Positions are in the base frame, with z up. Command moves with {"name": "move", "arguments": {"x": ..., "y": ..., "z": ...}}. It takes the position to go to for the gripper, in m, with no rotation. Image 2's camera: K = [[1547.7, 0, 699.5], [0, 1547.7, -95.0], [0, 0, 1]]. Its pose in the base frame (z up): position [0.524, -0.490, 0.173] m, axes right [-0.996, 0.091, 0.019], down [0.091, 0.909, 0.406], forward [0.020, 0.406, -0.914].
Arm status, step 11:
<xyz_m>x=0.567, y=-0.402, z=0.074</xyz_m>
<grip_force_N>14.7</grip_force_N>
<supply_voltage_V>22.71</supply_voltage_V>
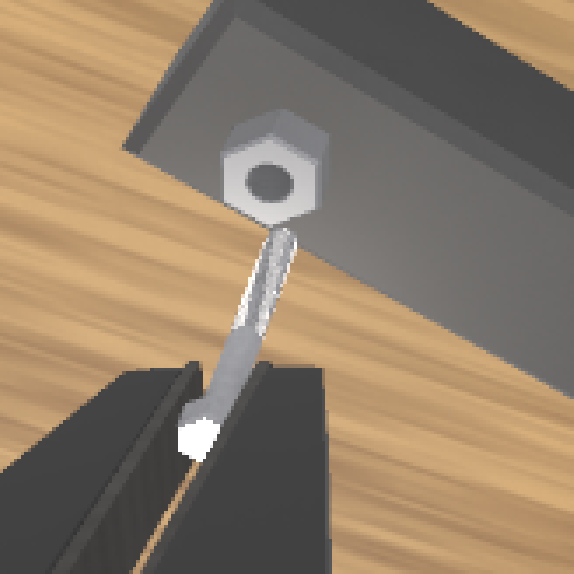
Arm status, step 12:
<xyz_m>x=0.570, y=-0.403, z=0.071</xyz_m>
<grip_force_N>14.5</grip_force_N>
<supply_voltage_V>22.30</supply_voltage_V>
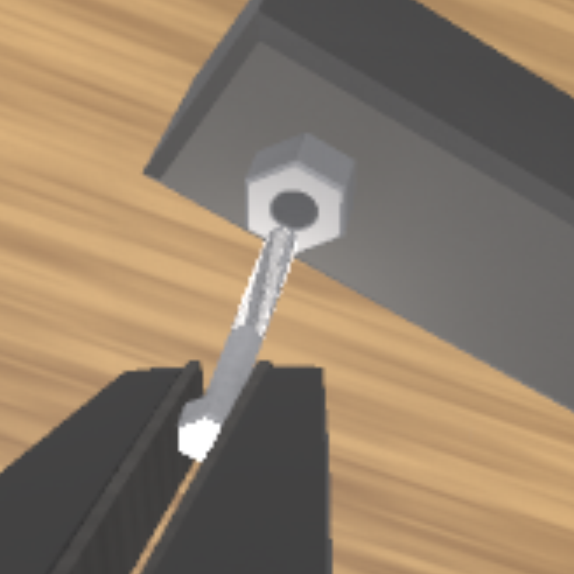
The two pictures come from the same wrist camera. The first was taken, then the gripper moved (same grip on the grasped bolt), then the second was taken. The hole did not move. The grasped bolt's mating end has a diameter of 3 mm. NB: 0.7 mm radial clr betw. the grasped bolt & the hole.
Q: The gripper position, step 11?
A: x=0.567, y=-0.402, z=0.074
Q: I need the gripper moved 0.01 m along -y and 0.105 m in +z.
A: {"name": "move", "arguments": {"x": 0.570, "y": -0.413, "z": 0.176}}
